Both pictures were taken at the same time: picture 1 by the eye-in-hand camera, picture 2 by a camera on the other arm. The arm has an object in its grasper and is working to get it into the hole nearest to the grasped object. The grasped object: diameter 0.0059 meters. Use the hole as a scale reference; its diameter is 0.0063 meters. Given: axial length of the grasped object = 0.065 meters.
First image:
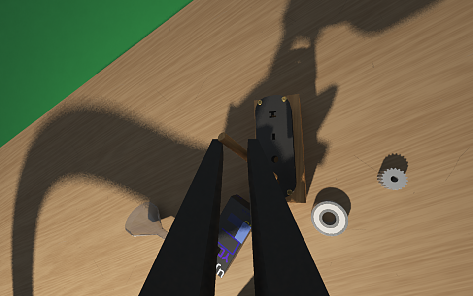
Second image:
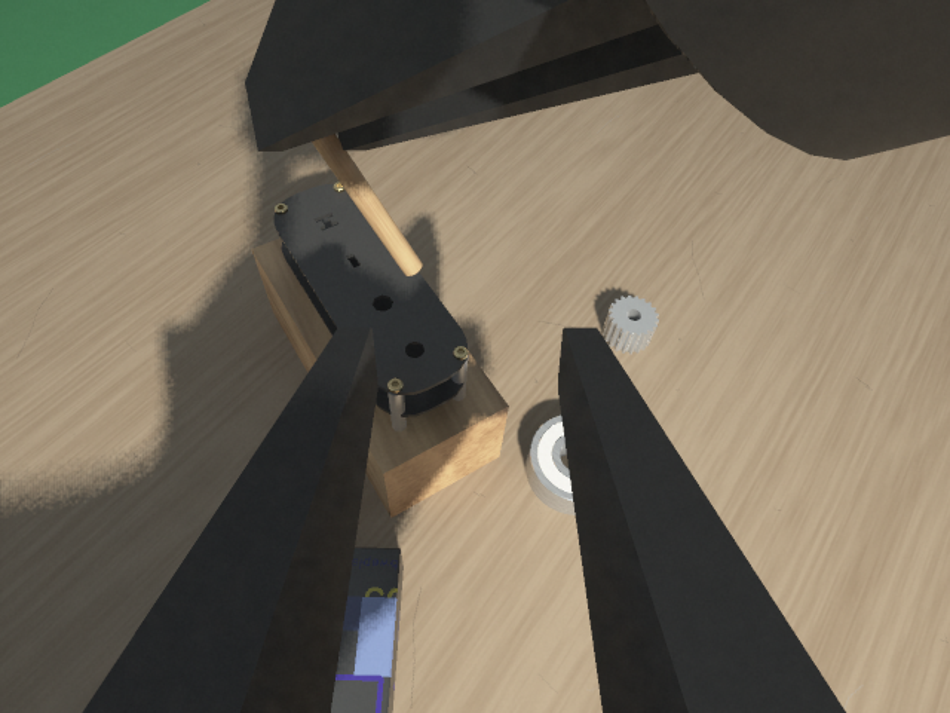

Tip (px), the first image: (274, 177)
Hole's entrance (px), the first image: (276, 182)
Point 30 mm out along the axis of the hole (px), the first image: (270, 184)
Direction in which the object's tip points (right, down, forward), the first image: [0.60, 0.46, 0.65]
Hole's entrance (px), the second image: (414, 349)
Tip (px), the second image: (413, 269)
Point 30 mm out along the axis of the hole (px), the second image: (411, 290)
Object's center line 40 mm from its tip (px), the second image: (334, 153)
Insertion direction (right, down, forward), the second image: [-0.04, 0.55, 0.84]
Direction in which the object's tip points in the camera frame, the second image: [0.44, 0.63, 0.64]
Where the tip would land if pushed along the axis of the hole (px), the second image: (416, 332)
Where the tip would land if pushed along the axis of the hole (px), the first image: (279, 176)
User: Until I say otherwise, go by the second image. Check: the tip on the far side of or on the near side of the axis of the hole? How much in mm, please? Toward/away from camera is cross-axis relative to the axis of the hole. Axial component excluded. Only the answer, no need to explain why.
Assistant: Far side, 7 mm
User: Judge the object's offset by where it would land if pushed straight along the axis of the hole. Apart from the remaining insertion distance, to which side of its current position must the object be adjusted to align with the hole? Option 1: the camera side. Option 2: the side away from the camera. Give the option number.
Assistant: 1
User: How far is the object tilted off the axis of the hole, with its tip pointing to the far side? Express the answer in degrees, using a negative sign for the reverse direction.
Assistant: -14
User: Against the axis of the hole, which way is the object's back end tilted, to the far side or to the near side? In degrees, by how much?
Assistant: Far side, 14°
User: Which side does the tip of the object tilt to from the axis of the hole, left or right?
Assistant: Right
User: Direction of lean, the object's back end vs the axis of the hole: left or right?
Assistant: Left
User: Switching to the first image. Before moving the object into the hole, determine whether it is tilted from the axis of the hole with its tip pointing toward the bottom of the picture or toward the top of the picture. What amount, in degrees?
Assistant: Down, 23°
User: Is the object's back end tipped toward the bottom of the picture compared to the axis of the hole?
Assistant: No
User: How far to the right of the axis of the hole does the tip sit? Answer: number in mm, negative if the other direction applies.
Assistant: 4
